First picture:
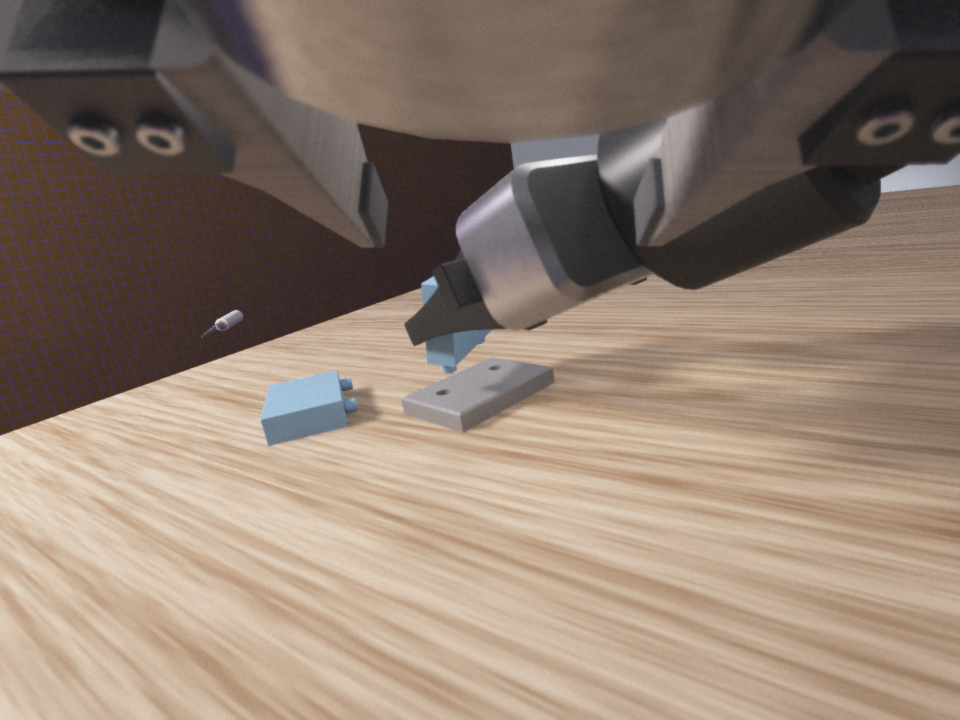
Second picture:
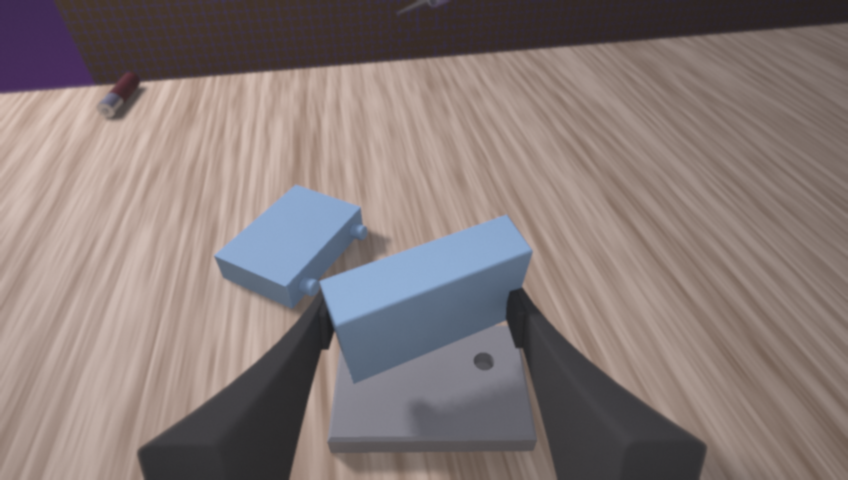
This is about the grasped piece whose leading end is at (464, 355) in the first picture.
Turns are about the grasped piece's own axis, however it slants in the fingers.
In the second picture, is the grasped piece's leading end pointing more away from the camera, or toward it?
Away
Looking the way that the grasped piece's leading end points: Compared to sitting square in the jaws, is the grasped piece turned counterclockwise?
Yes
